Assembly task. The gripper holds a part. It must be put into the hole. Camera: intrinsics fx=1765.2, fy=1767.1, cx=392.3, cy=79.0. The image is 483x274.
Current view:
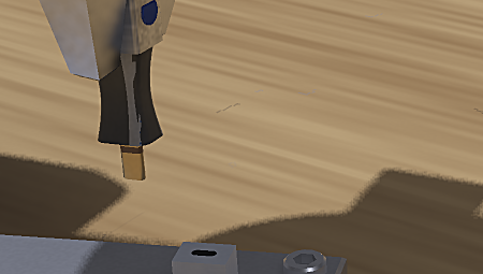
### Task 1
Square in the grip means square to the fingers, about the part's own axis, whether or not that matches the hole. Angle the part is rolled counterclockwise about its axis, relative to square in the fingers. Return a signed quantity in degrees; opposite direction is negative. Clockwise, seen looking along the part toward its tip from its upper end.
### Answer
0
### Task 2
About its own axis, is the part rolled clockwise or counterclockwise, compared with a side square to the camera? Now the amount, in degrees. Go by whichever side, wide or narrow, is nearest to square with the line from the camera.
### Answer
clockwise, 33°
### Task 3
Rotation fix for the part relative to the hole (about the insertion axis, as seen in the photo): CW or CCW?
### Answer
CCW
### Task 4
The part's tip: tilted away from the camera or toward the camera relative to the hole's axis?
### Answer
toward
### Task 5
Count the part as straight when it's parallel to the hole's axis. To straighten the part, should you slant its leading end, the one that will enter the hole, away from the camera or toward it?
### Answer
away
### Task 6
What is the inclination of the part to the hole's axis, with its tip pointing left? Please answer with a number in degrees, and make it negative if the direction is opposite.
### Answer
0
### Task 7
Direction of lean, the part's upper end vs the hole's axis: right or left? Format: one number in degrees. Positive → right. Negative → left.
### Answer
0
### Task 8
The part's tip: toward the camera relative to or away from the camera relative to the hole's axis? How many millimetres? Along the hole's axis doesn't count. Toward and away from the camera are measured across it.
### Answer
away, 4 mm
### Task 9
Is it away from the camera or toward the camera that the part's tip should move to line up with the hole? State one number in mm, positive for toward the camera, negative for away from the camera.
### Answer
4
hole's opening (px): (203, 253)
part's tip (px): (134, 178)
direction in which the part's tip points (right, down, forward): [0.05, 0.95, 0.32]
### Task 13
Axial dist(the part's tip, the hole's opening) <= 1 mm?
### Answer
no
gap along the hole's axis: 12 mm
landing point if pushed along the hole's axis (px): (141, 245)
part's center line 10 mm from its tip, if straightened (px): (128, 118)
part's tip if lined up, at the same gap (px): (198, 185)
